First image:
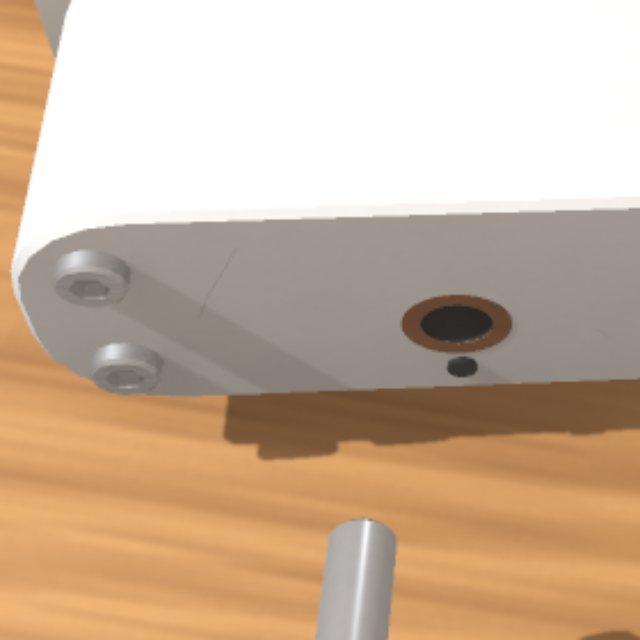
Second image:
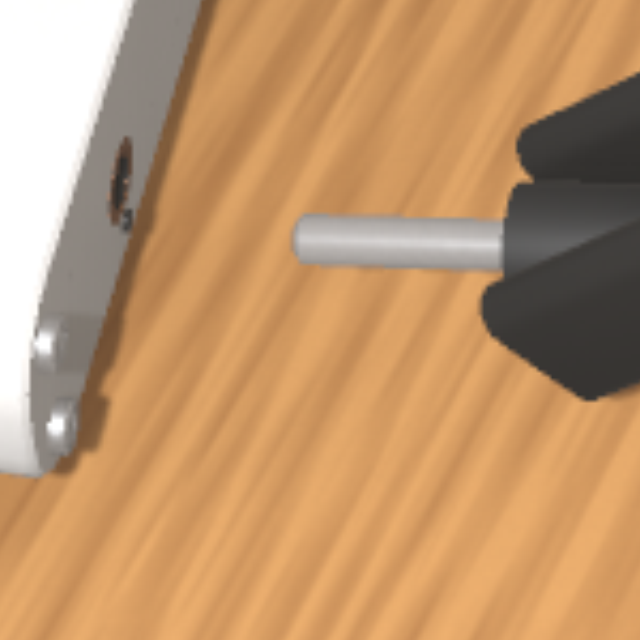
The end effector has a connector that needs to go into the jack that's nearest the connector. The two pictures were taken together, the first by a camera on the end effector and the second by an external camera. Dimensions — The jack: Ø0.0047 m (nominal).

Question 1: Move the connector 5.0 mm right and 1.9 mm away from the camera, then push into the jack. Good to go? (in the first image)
No. Swing the connector's tail end 12° away from the camera, pivoting on its tip. Then make that move, and guide it straight in.
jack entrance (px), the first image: (457, 324)
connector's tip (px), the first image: (363, 533)
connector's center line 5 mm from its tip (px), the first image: (355, 605)
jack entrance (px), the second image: (120, 181)
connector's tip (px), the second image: (297, 239)
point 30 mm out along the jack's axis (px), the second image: (491, 236)
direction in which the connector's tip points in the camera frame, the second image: [-0.95, -0.02, 0.31]
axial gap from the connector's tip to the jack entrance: 15.6 mm
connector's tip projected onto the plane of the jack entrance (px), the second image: (103, 210)
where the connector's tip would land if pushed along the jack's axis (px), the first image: (379, 307)
